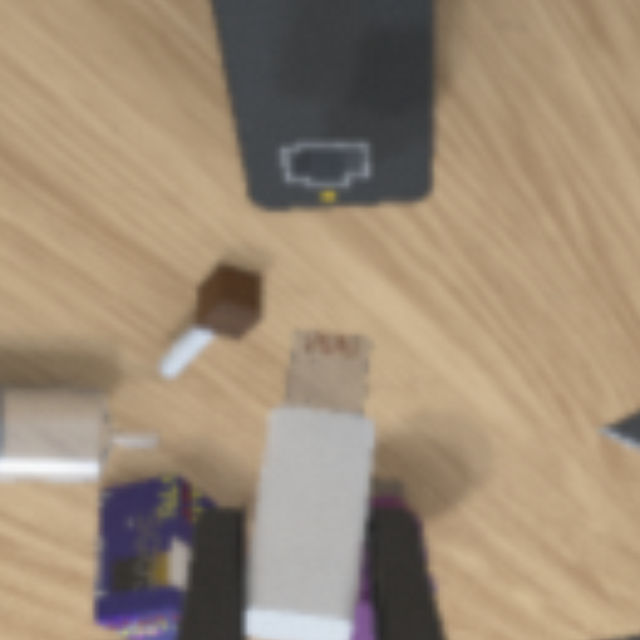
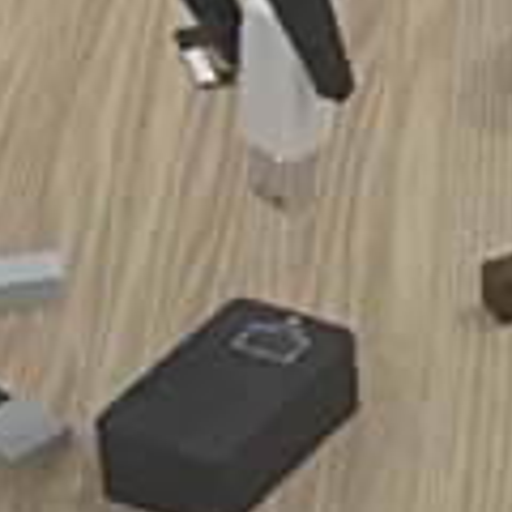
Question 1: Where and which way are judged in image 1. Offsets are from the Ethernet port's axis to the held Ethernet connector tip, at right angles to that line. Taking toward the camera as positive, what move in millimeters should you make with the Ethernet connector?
7.1 mm
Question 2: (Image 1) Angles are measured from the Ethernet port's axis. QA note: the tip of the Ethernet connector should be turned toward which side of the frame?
Left
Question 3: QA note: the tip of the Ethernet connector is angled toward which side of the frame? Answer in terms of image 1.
Right
